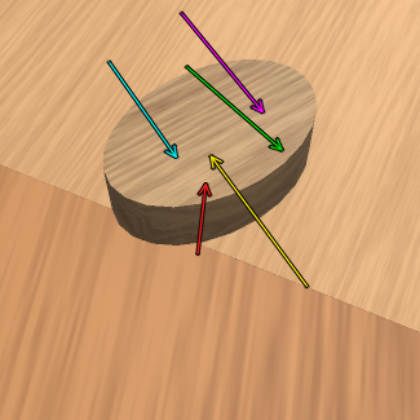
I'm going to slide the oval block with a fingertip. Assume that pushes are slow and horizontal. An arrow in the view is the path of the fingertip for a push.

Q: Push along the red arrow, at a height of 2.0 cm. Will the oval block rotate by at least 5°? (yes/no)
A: no
